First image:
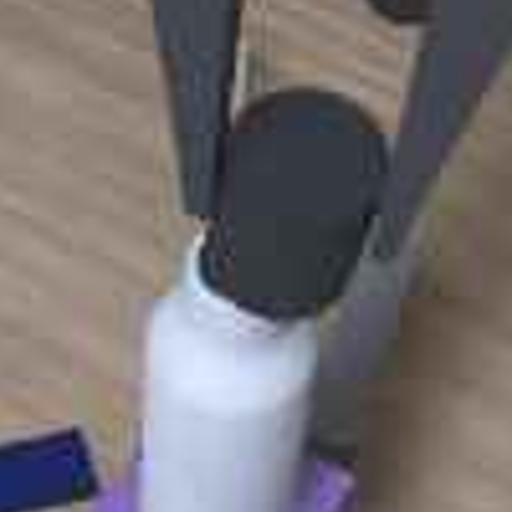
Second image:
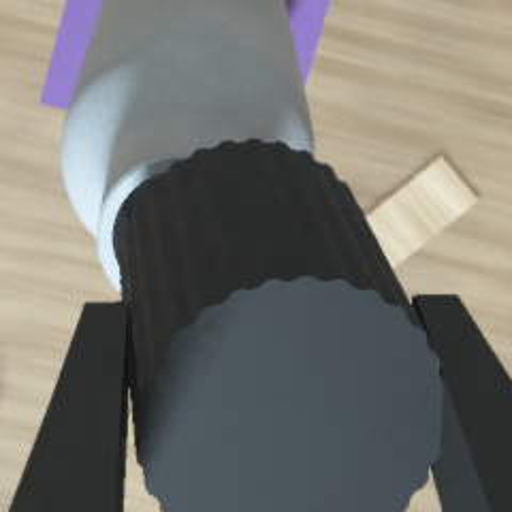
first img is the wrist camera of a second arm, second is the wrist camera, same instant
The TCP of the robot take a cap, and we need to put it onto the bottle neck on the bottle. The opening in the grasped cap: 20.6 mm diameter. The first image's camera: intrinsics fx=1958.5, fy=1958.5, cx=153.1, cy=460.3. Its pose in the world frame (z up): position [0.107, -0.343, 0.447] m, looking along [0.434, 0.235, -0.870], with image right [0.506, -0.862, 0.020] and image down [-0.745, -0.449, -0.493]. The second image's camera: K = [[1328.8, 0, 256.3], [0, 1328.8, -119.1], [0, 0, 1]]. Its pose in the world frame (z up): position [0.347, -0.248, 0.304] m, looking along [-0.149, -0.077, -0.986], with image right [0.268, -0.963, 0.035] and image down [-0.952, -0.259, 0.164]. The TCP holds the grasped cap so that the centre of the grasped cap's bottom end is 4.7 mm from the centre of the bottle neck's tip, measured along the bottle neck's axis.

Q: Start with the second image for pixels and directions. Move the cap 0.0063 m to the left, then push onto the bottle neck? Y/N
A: No. Tilt the cap's tail end 6 degrees to the left, pivoting on its leading end. Then make that move, and push it straight on.
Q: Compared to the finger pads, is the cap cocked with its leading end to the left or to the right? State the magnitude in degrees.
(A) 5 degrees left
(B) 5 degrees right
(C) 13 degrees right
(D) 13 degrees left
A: A
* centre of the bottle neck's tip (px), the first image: [240, 263]
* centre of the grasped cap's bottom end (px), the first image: [278, 256]
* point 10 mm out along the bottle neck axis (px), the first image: [244, 229]
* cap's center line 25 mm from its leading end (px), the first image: [305, 171]
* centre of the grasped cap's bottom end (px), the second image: [244, 257]
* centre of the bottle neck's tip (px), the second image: [184, 237]
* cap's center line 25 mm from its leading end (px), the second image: [284, 390]
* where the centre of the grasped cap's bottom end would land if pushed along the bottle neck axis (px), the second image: [243, 238]
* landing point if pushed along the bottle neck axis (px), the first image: [276, 272]
